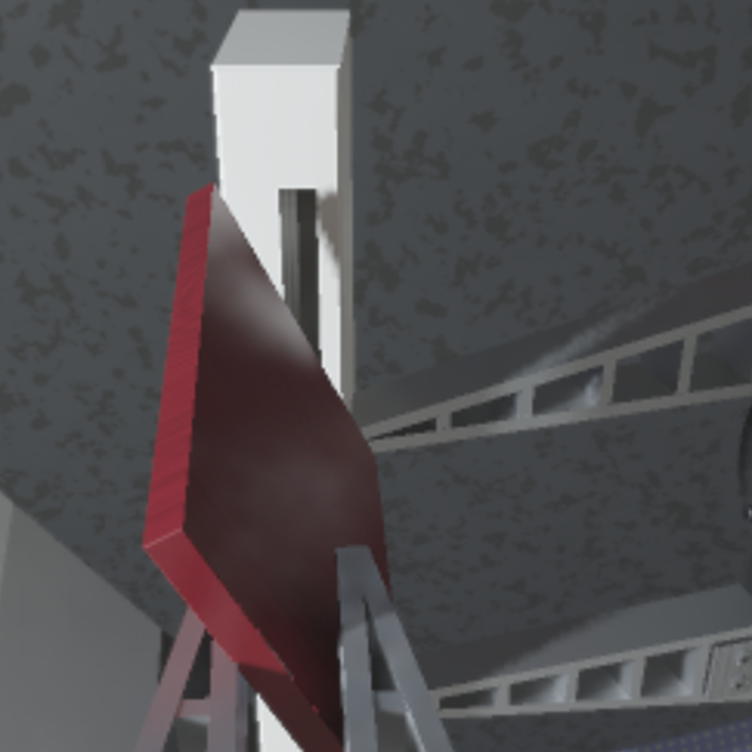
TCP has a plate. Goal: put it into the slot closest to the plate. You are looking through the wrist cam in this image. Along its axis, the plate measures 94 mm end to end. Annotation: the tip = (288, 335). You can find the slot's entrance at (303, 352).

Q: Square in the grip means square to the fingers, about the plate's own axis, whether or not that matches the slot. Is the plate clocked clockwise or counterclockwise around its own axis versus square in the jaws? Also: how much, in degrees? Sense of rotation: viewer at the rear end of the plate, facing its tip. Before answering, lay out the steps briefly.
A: Across its tip, its midline runs from (276, 341) to (301, 329)
Square in the fingers, that would run from (274, 336) to (302, 335)
So it's rolled about 27° counterclockwise
So: Counterclockwise, 27°
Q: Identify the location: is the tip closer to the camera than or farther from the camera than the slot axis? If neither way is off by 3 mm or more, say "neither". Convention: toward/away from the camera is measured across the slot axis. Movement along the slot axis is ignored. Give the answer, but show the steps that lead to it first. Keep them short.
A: Tip at (288, 335), slot at (303, 352)
Gap along the axis ≈ 11.8 mm
Pushed straight in, it lands at (293, 308)
Its miss has a component of 42.0 px closer to the camera
Scale that way ≈ 5.45 px/mm
Offset = 42.0 / 5.45 = 7.7 mm
So: Closer
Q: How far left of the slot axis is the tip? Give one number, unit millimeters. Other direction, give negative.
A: 3.0
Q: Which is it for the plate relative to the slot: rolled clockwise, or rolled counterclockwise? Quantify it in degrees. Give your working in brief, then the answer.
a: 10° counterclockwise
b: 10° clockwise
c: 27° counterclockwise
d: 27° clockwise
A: Across its tip, its midline runs from (276, 341) to (301, 329)
Matched to the slot, that would run from (274, 336) to (302, 335)
So it's rolled about 27° counterclockwise
So: c
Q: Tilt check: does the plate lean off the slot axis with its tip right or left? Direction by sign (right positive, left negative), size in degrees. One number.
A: -5
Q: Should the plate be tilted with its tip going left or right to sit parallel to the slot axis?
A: Right
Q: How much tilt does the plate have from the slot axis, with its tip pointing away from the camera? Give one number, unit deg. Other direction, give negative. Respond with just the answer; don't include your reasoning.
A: -2
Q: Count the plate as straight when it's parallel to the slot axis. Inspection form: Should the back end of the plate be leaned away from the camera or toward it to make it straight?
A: The back end should be leaned 2° toward the camera.
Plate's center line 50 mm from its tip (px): (292, 500)
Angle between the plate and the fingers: 0°
